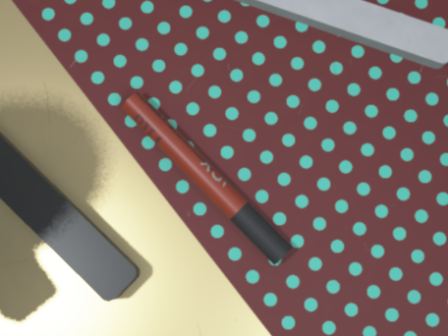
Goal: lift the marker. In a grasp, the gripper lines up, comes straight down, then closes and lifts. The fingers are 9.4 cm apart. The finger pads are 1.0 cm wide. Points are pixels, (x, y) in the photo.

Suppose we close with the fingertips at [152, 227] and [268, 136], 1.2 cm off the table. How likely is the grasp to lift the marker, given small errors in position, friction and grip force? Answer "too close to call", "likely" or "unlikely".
too close to call
